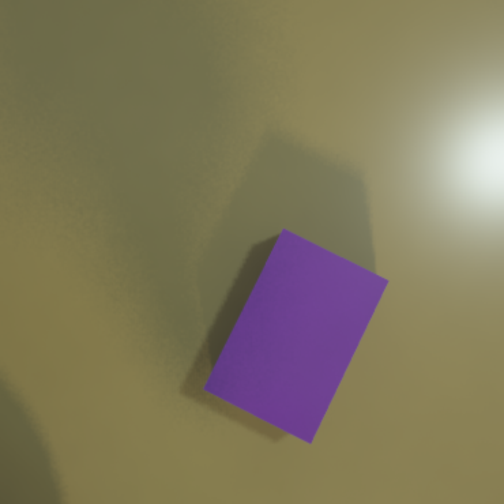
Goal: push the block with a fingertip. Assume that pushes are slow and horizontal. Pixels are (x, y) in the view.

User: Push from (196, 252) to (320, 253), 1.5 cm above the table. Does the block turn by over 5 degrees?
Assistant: Yes.
